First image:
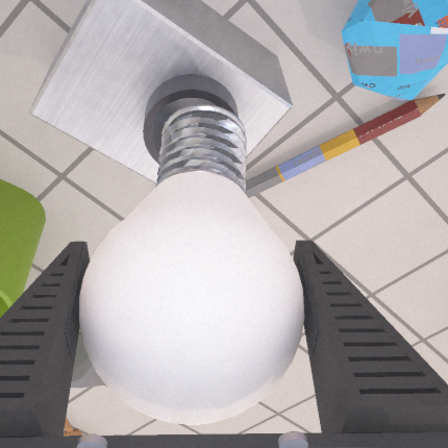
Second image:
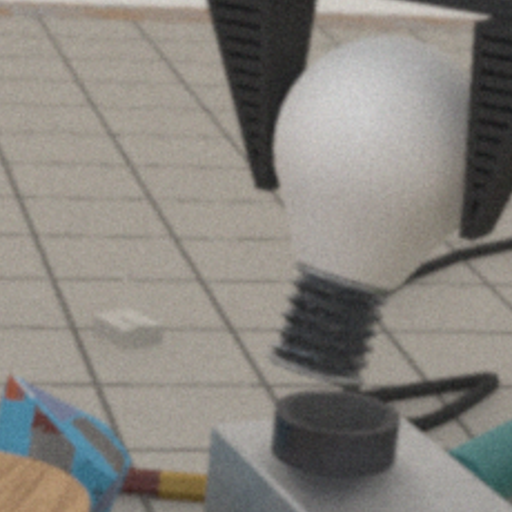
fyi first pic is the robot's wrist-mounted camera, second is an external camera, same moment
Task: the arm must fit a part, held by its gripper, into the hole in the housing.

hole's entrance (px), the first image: (191, 134)
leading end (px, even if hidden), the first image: (204, 133)
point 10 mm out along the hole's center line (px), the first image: (191, 151)
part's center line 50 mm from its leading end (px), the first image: (194, 277)
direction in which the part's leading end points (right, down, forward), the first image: [0.06, -0.83, 0.56]
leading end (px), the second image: (314, 373)
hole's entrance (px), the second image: (337, 412)
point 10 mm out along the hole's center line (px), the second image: (341, 375)
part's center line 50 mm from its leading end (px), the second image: (374, 180)
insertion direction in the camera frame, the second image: [-0.07, 0.92, 0.38]
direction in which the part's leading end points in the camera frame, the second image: [-0.28, 0.94, 0.19]
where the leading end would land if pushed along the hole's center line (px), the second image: (309, 415)
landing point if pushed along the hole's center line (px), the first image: (204, 115)

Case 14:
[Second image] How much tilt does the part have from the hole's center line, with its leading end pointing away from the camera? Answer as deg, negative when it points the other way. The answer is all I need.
-12

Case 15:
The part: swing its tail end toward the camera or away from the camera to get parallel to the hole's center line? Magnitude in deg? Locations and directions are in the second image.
toward, 12°

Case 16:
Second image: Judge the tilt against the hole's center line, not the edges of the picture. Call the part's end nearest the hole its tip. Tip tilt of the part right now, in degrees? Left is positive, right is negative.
+11°

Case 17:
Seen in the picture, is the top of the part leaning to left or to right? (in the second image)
right

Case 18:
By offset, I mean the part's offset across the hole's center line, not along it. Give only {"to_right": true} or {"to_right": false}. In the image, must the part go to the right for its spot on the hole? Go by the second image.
{"to_right": true}

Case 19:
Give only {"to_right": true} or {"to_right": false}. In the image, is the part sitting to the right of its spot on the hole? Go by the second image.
{"to_right": false}

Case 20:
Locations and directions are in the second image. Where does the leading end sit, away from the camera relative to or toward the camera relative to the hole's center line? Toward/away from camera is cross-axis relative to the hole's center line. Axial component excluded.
toward

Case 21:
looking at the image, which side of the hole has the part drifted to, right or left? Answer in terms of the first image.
right

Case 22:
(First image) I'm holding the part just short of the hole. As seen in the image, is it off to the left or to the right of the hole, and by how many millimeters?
To the right, 4.2 mm
